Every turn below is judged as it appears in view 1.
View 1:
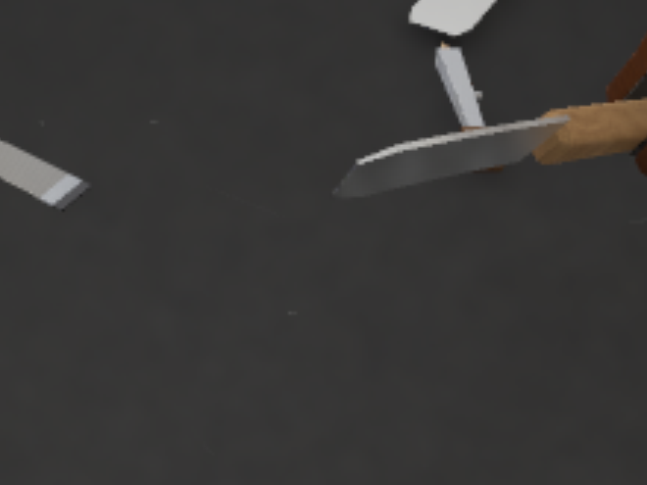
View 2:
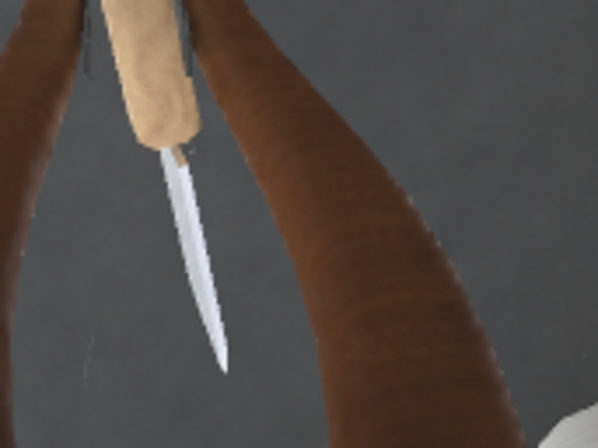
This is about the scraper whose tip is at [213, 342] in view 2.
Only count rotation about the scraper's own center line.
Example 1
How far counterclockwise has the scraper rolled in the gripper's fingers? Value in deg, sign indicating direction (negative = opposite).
-9

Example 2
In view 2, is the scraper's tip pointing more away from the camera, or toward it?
away
